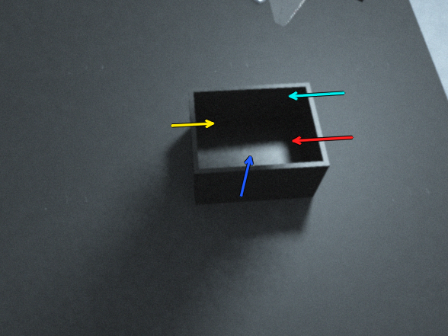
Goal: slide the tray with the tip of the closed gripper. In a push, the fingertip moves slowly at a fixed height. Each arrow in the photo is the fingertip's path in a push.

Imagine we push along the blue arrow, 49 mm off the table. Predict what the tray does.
It slides along with almost no turn.
